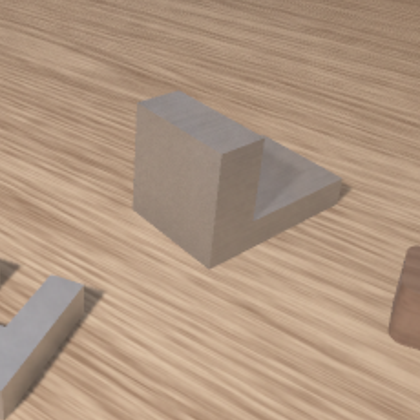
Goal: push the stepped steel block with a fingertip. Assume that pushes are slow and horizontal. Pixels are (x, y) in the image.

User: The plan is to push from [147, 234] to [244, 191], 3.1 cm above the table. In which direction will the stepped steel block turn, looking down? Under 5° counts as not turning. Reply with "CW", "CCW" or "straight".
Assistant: CCW

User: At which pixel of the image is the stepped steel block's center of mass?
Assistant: [221, 180]

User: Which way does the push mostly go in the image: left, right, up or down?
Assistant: right
